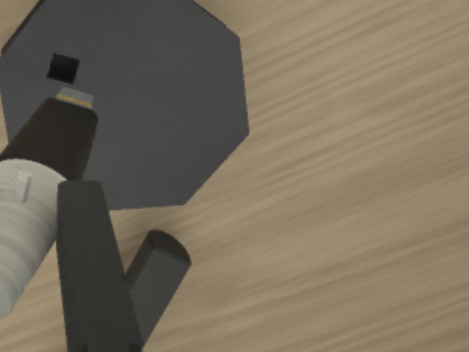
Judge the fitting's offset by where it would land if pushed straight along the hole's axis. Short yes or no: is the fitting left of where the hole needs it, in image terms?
No
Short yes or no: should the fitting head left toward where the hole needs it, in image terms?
Yes
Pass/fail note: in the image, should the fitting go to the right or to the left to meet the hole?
To the left
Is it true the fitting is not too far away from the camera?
Yes
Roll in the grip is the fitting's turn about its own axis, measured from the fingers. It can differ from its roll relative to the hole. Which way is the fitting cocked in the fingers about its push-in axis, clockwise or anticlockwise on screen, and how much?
clockwise, 13°
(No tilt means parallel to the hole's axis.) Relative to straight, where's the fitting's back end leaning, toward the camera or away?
It's leaning toward the camera.
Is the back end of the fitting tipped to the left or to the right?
left
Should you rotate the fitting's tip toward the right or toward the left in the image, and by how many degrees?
Toward the left, 9°
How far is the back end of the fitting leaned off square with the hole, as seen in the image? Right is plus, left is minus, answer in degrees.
-9°
